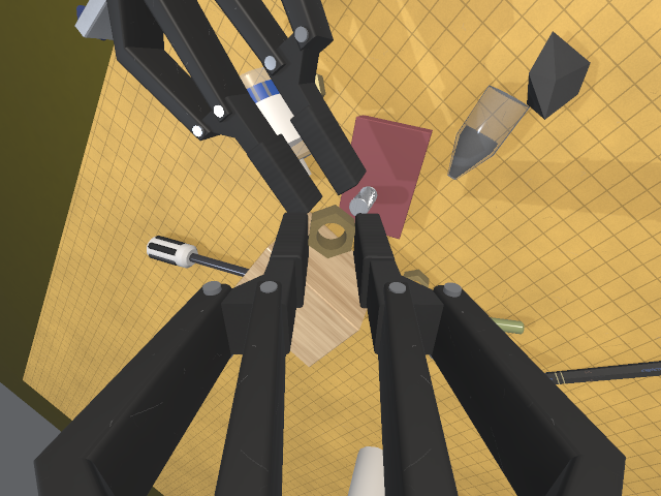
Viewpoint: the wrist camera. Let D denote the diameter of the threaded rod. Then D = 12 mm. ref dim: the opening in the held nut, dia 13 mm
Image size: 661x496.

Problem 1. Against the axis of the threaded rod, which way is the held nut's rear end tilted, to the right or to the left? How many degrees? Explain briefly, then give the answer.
Leading end at (331, 226)
10 mm back along its center line: (331, 236)
If it were straight, that would be at (324, 234)
The difference has a component of 7.0 px to the right
At about 2.22 px/mm, that's 7.0 / 2.22 = 3.2 mm
Its rear end leans asin(3.2 / 10) = 19° that way, so its leading end points to the left
Answer: Right, 19°
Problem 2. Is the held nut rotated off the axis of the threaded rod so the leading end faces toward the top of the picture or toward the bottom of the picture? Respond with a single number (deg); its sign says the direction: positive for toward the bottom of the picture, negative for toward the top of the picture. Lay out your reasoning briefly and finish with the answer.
Leading end at (331, 226)
10 mm back along its center line: (331, 236)
If it were straight, that would be at (324, 234)
The difference has a component of 1.3 px toward the bottom of the picture
At about 2.13 px/mm, that's 1.3 / 2.13 = 0.6 mm
Its rear end leans asin(0.6 / 10) = 3° that way, so its leading end points toward the top of the picture
Answer: -3
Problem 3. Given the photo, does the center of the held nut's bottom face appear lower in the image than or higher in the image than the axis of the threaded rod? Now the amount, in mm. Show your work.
Leading end at (331, 226), threaded rod at (358, 208)
Gap along the axis ≈ 44.4 mm
Pushed straight on, it lands at (355, 199)
Its miss has a component of 8.7 px toward the top of the picture
Scale that way ≈ 1.65 px/mm
Offset = 8.7 / 1.65 = 5.3 mm
Answer: Higher, 5.3 mm
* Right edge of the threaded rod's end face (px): (368, 209)
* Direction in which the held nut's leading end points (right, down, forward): [-0.02, -0.48, 0.88]
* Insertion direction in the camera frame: [0.30, -0.41, 0.86]
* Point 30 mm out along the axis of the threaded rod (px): (344, 226)
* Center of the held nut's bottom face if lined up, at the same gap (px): (335, 237)
